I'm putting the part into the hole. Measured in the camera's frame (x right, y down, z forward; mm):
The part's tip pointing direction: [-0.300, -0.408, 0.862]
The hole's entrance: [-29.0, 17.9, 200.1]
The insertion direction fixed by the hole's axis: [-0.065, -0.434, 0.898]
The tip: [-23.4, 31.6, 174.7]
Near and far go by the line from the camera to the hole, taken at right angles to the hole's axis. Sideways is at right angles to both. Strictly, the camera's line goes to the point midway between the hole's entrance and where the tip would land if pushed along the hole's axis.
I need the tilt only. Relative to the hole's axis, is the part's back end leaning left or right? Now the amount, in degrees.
Right, 13°
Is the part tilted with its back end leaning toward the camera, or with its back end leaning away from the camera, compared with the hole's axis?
Toward
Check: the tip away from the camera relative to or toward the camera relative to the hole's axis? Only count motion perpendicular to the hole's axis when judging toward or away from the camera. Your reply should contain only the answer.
Away
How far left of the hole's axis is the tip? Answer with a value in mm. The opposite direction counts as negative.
-4
